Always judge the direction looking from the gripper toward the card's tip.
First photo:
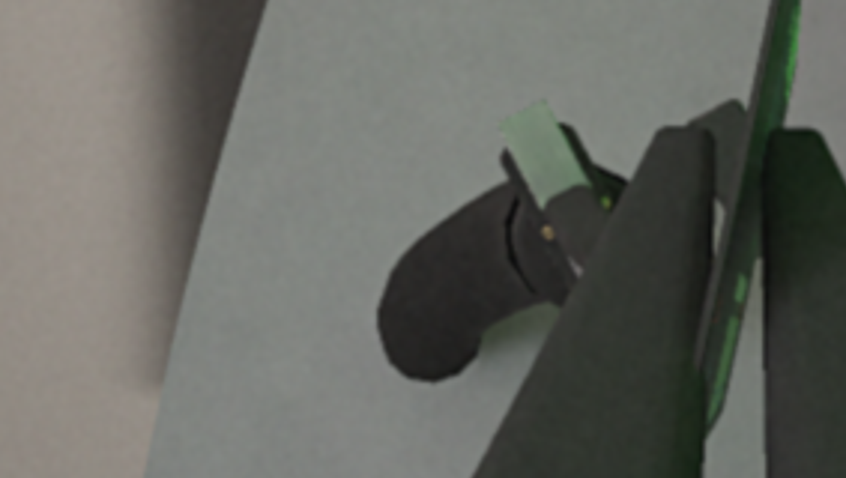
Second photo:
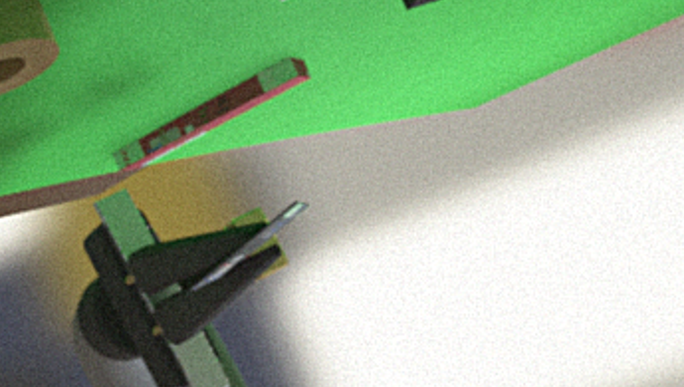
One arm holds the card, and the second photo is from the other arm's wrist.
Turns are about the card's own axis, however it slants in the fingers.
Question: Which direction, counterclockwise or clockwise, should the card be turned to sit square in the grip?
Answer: Counterclockwise
